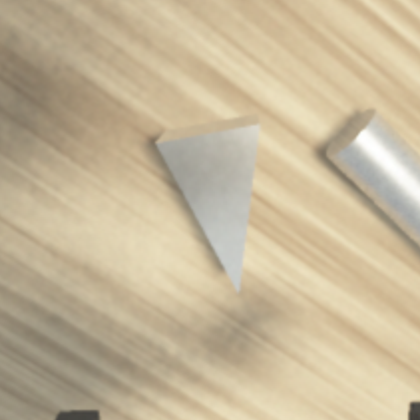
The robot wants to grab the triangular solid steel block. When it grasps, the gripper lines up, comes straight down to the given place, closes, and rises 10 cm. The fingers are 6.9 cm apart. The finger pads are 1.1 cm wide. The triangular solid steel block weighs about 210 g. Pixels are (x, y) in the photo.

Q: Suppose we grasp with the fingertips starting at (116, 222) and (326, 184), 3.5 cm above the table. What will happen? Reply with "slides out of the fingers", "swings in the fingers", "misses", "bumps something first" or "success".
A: misses
